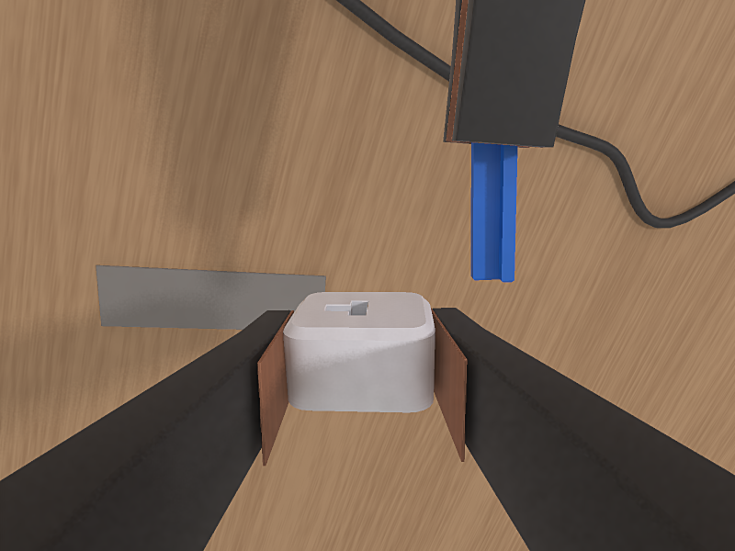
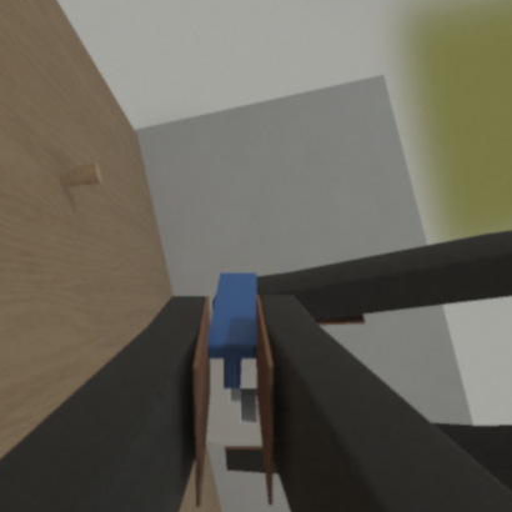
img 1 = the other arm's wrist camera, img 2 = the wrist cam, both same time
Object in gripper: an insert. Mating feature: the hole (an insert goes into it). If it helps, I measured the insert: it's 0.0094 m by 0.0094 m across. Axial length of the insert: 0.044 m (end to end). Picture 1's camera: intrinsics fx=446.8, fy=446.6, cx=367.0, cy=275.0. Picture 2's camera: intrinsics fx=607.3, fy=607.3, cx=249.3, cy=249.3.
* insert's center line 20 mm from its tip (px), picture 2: [236, 319]

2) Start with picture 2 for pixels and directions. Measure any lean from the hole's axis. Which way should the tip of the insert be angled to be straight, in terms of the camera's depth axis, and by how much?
Away from the camera, 2°

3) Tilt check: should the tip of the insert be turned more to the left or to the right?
left

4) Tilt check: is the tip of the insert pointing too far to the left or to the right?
right

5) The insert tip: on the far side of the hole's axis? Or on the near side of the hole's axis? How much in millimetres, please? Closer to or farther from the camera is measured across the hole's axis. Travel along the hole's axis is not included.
37.0 mm to the near side

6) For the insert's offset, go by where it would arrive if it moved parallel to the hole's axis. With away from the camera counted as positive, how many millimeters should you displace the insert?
37.0 mm
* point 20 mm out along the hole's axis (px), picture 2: [251, 445]
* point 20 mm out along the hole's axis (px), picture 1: [343, 230]
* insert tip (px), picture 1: [490, 278]
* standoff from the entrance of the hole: 6.8 mm
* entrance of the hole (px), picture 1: [346, 307]
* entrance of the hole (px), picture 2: [248, 406]
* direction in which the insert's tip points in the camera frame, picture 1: [0.05, 0.97, 0.23]

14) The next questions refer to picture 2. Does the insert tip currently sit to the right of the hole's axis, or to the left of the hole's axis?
left

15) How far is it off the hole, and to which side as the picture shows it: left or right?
1.3 mm to the left
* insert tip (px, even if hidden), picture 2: [238, 289]
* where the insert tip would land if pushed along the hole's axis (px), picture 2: [238, 281]
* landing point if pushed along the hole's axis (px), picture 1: [489, 303]
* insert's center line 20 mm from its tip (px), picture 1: [491, 199]

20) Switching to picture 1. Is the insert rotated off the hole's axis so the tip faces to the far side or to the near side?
near side

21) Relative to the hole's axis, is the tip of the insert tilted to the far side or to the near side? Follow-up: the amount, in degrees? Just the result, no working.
2° to the near side
